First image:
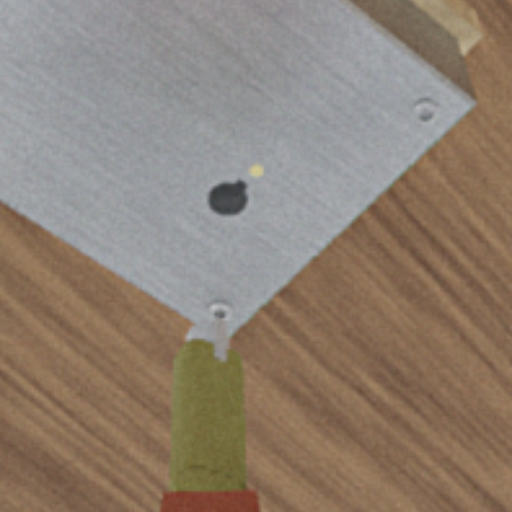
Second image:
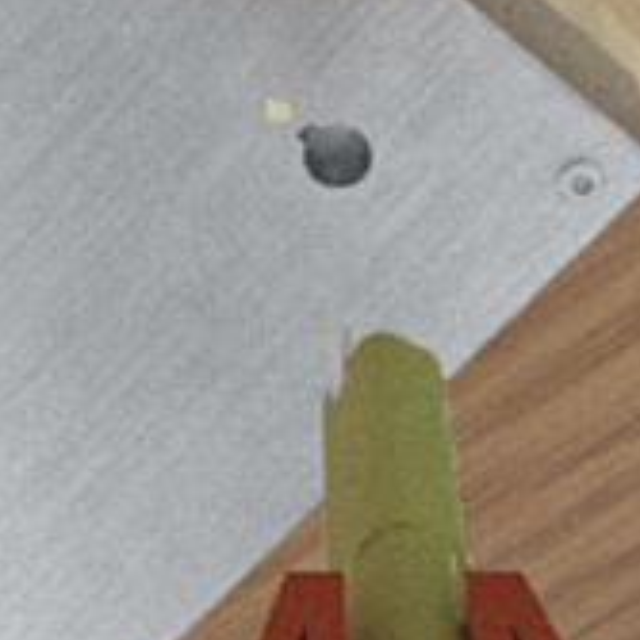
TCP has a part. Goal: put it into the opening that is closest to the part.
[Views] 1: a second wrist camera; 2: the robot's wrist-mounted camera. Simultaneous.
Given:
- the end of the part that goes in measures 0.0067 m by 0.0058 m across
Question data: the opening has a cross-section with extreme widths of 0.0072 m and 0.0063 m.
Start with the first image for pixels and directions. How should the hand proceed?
Tilt the part's rear end 2 degrees nearer to the camera, pivoting on its tip. Roll it 12 degrees clockwise, as seen from its rear end. Move the part 3 mm to the right and 4 mm nearer to the camera. Then guide it straight in.
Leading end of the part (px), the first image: (208, 335)
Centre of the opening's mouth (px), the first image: (227, 199)
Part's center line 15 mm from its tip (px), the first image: (208, 412)
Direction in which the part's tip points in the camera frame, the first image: [0.00, -0.65, 0.76]
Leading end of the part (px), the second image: (379, 351)
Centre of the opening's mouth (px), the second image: (337, 156)
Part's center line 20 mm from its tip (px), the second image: (391, 508)
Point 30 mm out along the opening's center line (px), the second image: (329, 327)
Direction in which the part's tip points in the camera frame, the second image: [0.00, -0.33, 0.94]
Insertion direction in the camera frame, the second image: [0.04, -0.34, 0.94]
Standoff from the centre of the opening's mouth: 28 mm
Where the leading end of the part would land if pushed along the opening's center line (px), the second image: (379, 186)
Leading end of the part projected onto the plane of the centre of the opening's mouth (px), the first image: (210, 219)
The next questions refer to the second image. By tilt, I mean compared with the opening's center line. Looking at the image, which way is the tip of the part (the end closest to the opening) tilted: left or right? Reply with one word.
left
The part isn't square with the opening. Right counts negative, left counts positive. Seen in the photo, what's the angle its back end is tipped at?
-2°
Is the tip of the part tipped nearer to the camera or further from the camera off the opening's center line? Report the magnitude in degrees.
0 degrees
